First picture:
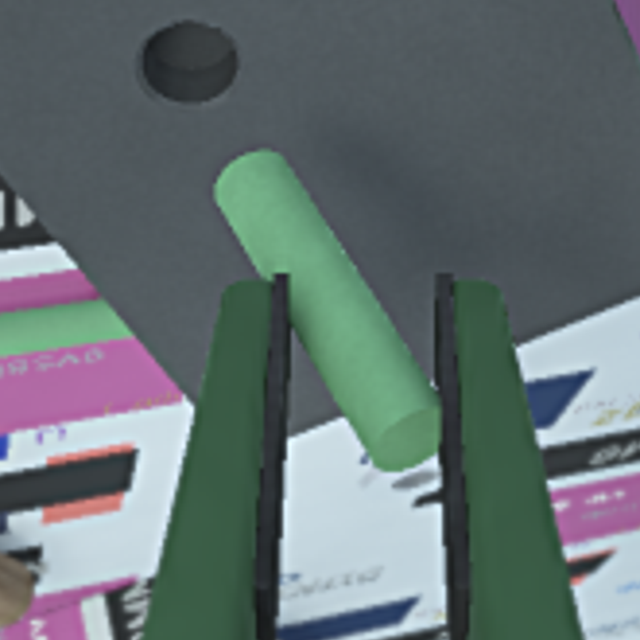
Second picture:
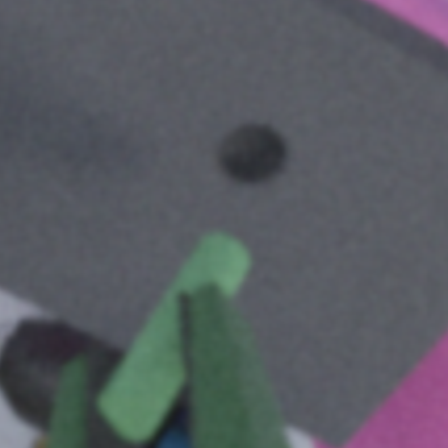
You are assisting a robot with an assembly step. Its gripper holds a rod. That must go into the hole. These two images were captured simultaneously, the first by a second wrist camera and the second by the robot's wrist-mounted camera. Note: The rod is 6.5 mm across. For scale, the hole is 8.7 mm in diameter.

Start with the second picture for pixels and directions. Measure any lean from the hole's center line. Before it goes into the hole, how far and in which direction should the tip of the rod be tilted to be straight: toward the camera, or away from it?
6° away from the camera

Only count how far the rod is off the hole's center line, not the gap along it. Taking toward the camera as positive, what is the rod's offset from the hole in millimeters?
-4 mm

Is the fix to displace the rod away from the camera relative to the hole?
No

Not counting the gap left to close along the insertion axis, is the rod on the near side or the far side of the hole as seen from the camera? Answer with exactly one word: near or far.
far

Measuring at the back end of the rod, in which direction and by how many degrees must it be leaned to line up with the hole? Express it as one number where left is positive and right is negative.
-21°

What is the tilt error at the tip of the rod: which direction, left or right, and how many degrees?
Right, 21°

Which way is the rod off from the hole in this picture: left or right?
left

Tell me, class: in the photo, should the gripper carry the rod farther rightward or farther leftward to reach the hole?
It should carry it farther rightward.
